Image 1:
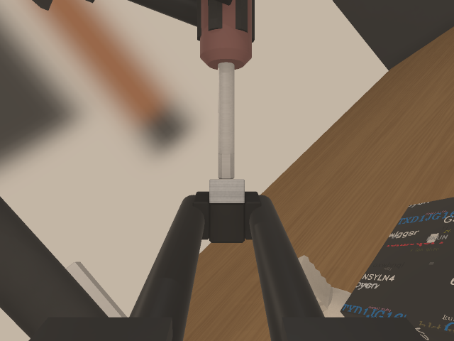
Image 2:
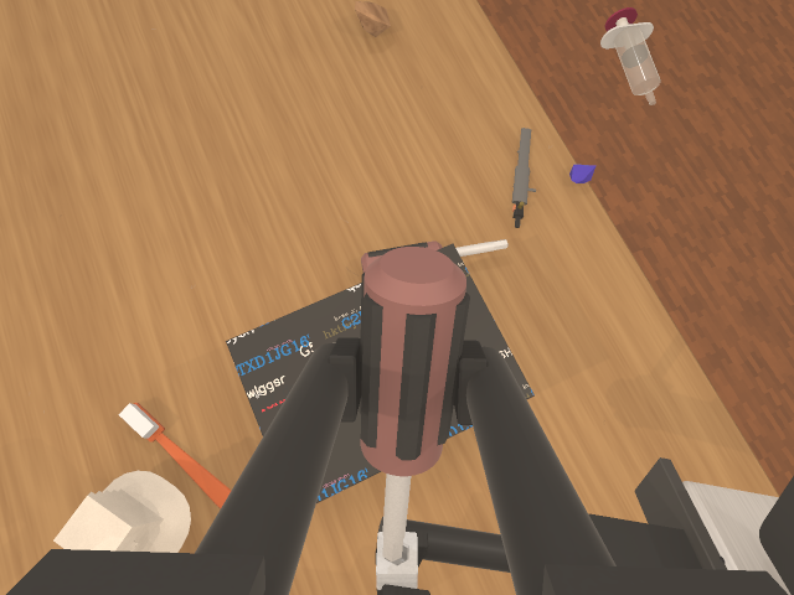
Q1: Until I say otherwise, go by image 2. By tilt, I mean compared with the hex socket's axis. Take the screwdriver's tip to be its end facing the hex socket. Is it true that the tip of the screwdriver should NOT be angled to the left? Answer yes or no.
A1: yes

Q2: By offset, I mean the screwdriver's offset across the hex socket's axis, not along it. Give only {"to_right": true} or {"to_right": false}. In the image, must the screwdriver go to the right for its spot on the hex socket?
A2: {"to_right": true}

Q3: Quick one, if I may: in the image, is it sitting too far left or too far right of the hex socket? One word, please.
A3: left
